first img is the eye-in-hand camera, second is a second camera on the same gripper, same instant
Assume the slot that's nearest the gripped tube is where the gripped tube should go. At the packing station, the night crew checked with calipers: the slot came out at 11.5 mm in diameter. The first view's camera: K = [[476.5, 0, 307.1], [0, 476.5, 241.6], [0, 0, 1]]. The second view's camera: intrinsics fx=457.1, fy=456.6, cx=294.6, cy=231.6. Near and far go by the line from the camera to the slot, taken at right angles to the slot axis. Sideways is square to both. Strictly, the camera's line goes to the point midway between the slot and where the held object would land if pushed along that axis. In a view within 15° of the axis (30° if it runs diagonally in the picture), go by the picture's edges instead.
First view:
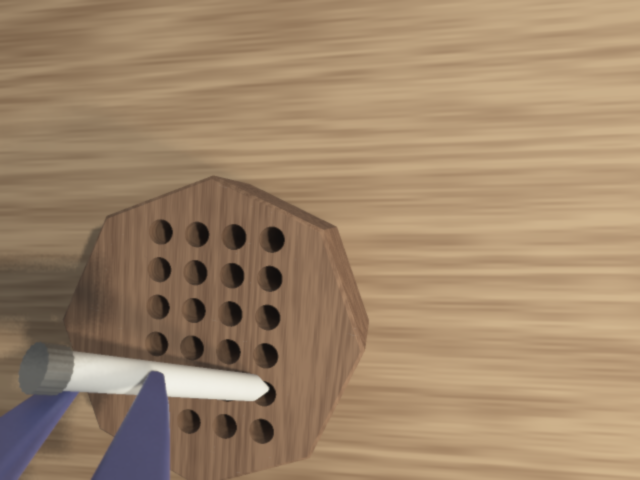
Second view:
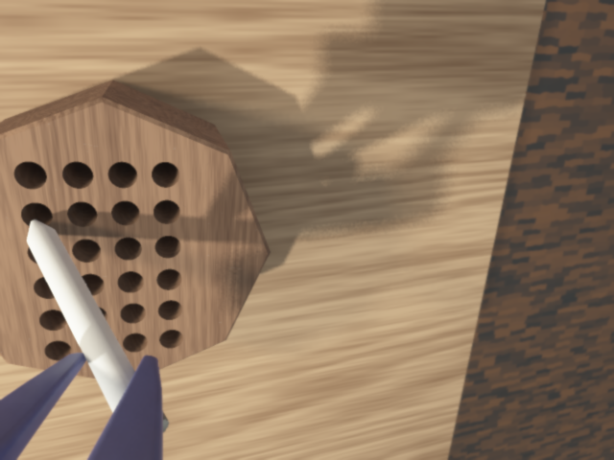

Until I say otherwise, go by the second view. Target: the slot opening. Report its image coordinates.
[36, 215]
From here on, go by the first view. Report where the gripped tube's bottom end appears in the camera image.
[265, 388]
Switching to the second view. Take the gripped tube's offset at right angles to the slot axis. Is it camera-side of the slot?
No.
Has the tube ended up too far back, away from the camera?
Yes
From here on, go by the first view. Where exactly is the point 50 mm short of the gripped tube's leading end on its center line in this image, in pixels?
[182, 381]
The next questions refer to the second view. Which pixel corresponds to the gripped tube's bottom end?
[34, 222]
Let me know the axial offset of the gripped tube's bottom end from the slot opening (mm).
1 mm
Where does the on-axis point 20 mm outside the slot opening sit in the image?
[25, 235]
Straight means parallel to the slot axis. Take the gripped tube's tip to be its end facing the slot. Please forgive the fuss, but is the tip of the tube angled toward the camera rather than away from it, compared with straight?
Yes
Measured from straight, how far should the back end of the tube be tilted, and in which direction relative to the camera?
3°, toward the camera
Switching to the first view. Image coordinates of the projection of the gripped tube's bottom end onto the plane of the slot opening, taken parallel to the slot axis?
[266, 388]
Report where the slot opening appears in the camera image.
[263, 393]
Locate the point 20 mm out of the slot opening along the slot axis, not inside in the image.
[251, 412]
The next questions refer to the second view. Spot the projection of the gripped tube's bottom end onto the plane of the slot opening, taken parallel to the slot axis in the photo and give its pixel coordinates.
[34, 221]
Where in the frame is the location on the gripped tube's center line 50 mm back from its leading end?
[80, 308]
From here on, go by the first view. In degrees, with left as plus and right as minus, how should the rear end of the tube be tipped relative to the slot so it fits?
-23°
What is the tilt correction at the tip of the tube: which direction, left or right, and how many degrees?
Left, 23°
